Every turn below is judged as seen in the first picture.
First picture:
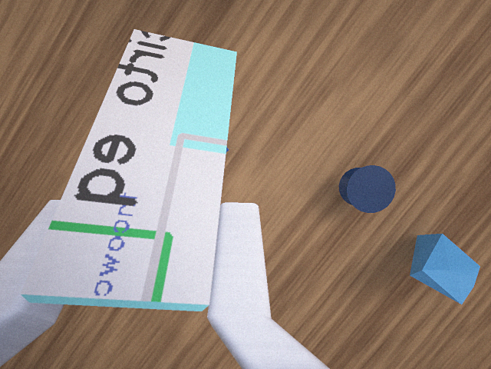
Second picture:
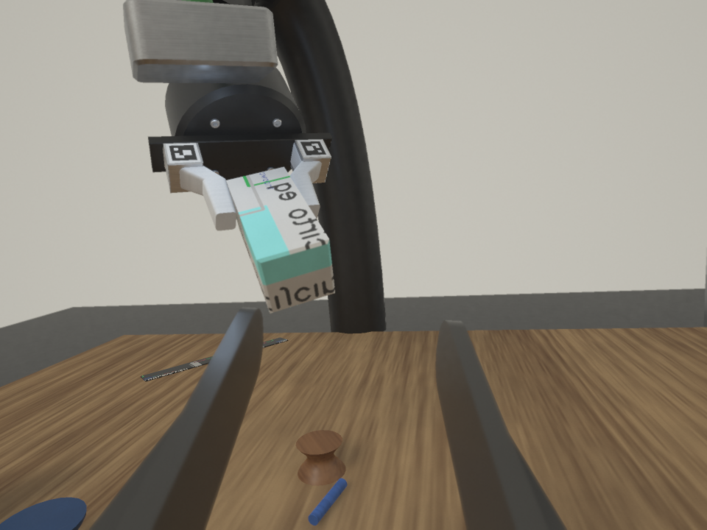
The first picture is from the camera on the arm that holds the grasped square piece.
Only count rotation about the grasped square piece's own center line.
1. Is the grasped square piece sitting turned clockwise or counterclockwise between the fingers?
clockwise

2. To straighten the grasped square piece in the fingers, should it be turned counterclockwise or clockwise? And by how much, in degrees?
counterclockwise, 11.8 degrees
